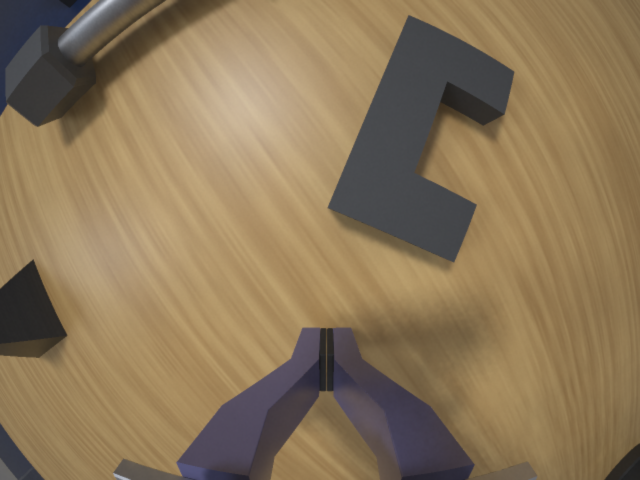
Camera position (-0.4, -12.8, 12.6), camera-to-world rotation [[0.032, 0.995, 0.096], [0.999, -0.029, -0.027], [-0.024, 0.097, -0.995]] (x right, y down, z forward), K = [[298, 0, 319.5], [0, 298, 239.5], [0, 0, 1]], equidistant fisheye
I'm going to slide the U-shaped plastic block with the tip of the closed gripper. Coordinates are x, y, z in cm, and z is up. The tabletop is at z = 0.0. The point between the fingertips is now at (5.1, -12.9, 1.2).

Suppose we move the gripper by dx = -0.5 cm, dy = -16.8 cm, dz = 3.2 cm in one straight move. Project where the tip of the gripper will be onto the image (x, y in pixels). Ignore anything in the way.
(8, 327)

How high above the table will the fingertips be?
4.3 cm

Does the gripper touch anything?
No

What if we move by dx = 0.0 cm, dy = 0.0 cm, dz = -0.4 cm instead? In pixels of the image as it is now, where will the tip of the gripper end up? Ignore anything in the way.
(326, 340)

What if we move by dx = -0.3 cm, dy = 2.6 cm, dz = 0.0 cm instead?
(388, 336)
